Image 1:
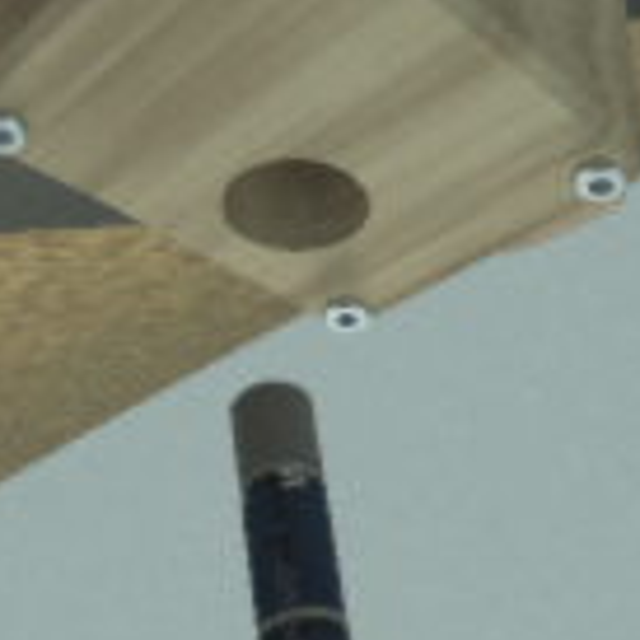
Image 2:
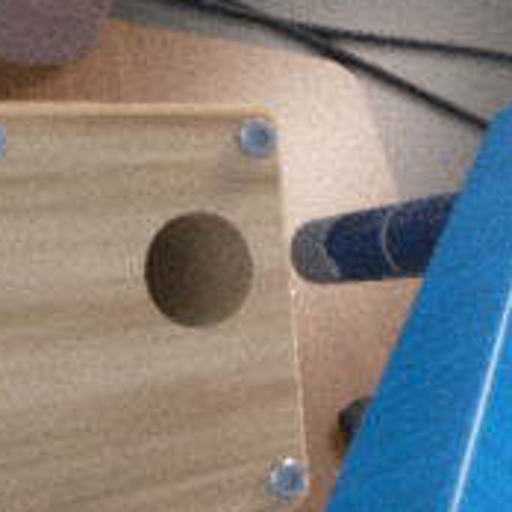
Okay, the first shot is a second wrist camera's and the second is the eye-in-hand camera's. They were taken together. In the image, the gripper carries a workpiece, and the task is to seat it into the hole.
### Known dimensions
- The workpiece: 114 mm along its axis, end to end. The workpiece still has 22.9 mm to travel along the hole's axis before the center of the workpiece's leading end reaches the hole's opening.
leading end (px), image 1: [270, 399]
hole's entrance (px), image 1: [295, 207]
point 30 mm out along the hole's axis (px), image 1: [288, 440]
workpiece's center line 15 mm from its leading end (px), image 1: [286, 519]
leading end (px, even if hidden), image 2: [317, 252]
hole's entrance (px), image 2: [200, 270]
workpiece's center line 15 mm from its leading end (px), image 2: [368, 245]
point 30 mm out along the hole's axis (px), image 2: [320, 263]
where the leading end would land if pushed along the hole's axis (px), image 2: [228, 258]
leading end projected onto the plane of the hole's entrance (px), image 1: [276, 229]
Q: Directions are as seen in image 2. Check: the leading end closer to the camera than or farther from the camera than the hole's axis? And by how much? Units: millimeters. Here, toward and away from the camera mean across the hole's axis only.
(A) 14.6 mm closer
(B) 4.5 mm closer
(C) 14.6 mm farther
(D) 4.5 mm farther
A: D
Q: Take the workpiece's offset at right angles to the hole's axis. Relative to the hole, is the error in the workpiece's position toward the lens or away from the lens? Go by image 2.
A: Away from the lens
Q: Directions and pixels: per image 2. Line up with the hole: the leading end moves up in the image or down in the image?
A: down
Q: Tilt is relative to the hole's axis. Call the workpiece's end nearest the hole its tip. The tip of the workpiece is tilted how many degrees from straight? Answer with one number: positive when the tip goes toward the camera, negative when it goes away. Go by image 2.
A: -10°
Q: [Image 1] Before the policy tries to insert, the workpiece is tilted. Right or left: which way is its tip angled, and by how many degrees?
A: Left, 8 degrees
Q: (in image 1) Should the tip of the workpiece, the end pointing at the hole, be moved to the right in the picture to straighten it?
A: Yes
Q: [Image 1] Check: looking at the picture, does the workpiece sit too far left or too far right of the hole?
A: Too far left
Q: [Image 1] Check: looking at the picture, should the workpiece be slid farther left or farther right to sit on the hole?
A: Farther right
